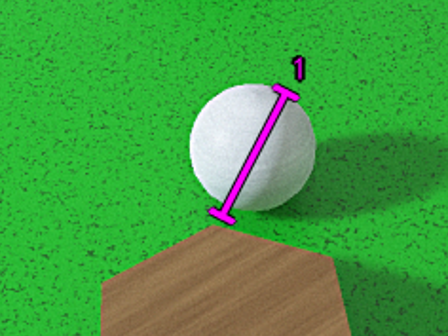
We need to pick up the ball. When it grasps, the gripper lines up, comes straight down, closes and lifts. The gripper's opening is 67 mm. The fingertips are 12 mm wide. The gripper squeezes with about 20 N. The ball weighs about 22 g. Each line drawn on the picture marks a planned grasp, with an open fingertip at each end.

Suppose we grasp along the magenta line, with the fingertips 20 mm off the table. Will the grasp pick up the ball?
Yes.
